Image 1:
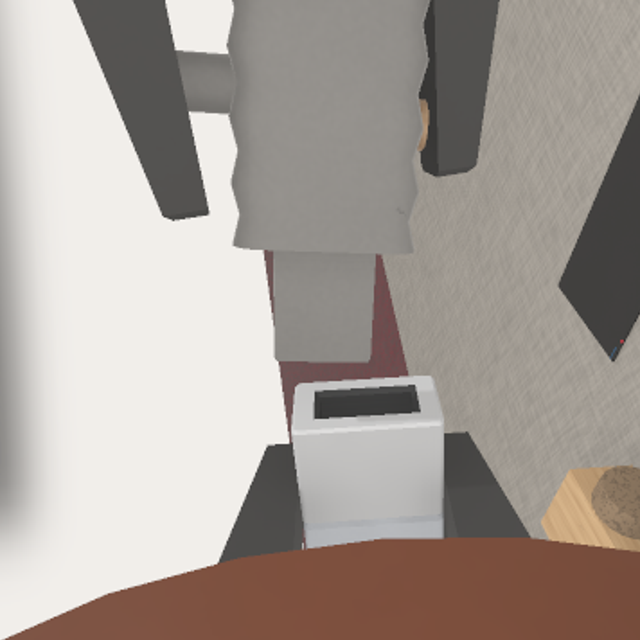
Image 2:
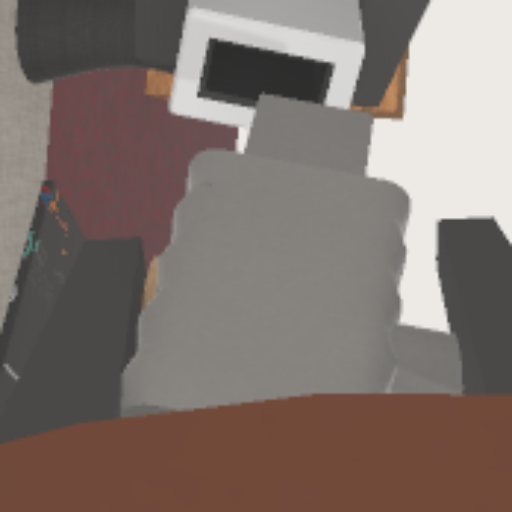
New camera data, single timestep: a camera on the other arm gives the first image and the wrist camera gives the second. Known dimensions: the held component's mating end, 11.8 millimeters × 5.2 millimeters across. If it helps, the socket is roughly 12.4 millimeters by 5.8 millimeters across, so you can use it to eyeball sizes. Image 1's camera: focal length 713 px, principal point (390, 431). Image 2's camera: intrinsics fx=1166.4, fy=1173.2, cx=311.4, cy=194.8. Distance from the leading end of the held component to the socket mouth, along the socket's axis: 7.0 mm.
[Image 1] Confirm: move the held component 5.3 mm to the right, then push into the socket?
No. Swing the held component's tail end 6° to the left and 9° toward the viewer, pivoting on its leading end. Roll it 5° clockwise, as seen from its tail end. Then make that move, and slide it straight in.
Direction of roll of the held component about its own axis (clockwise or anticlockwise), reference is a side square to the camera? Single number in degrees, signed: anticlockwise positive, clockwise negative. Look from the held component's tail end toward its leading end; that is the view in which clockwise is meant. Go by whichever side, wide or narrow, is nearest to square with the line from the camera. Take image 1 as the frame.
4
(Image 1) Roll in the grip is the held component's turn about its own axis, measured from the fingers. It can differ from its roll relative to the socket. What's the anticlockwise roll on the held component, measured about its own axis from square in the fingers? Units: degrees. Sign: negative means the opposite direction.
-10
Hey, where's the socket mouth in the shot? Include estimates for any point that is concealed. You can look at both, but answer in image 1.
(366, 401)
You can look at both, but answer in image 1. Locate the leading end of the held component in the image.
(321, 355)
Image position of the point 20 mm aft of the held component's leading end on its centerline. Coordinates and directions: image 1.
(325, 189)
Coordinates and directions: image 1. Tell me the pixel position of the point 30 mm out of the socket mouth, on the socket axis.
(351, 164)
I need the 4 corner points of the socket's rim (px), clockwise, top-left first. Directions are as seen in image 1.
(319, 393), (410, 387), (415, 410), (318, 416)
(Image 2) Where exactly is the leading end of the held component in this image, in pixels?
(313, 123)
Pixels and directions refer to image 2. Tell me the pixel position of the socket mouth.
(265, 80)
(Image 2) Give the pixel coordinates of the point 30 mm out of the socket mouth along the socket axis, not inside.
(259, 235)
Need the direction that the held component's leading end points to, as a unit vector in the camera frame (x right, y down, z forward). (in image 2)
[0.12, -0.63, 0.77]
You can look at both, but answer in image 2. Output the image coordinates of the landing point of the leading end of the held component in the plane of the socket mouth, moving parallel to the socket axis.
(312, 92)
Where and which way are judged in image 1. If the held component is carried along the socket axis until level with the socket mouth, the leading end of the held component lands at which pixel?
(326, 402)
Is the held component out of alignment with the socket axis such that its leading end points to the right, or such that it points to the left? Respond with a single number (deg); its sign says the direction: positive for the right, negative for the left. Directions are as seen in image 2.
8
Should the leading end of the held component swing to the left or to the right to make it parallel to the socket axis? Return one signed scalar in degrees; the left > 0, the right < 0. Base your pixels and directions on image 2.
8
